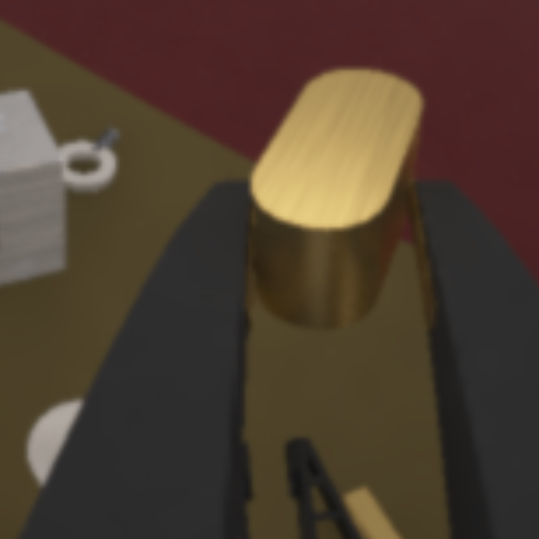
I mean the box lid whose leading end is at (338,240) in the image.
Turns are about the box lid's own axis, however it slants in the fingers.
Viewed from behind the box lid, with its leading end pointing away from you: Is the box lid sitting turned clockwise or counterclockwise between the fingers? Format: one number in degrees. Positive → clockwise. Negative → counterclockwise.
19
